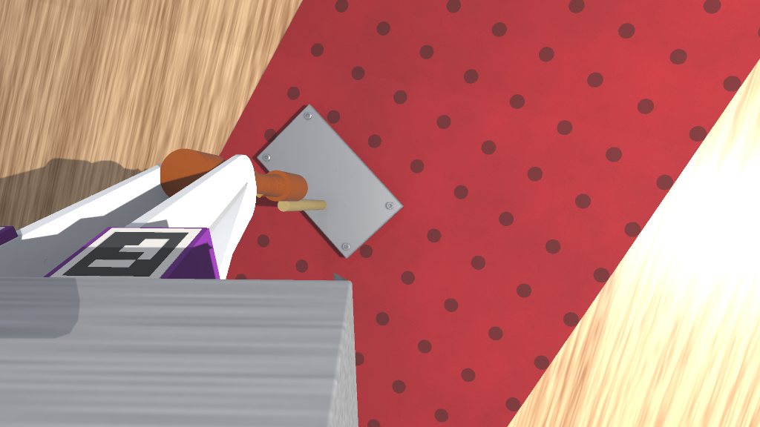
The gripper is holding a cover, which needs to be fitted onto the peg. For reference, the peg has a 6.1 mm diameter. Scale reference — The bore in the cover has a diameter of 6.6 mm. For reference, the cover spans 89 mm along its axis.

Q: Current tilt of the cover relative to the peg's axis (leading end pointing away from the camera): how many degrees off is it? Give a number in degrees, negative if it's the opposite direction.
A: 2

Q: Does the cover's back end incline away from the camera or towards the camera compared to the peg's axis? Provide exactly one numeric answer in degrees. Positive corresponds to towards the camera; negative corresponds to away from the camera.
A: 2

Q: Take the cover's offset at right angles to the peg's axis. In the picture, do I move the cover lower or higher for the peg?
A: Move it lower in the picture.

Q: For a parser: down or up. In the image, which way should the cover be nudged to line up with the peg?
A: down

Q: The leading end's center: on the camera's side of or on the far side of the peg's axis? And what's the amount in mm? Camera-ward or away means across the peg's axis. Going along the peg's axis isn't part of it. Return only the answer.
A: Camera's side, 5.7 mm

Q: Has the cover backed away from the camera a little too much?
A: No
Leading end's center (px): [294, 187]
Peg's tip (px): [283, 205]
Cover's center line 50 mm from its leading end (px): [248, 182]
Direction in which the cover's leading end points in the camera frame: [0.13, -0.03, 0.99]
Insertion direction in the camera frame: [0.17, -0.03, 0.99]
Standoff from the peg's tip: 0.4 mm
